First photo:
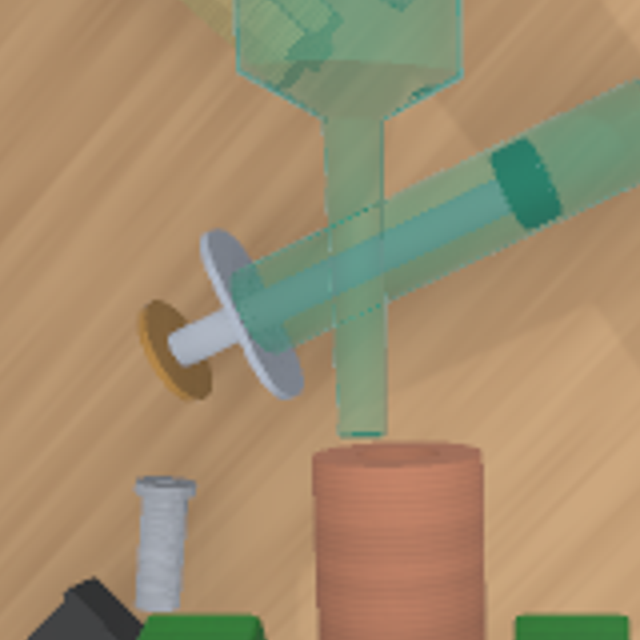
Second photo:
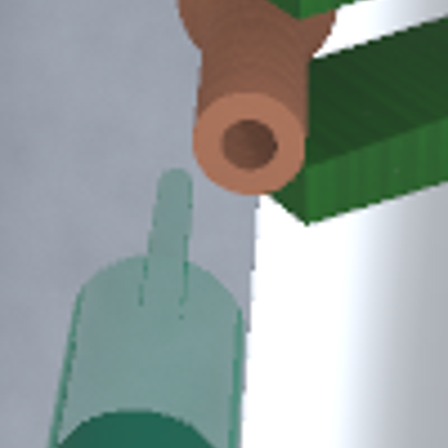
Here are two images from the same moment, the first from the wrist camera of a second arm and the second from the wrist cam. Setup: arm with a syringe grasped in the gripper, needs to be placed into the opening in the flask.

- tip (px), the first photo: (362, 435)
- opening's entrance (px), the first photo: (398, 453)
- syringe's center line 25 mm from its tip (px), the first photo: (351, 71)
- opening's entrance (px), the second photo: (249, 145)
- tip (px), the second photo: (176, 182)
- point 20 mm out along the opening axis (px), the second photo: (242, 259)
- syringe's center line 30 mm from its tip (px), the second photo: (154, 364)
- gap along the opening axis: 0 mm
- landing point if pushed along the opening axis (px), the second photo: (176, 181)
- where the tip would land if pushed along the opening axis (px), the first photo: (362, 437)
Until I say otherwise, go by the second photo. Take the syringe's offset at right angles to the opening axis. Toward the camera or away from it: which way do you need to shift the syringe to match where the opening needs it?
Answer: Toward
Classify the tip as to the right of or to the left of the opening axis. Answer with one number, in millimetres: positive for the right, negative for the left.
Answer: -7
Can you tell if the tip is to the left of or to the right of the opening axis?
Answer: left
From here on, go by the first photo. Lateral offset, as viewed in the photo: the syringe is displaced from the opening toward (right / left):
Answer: Left
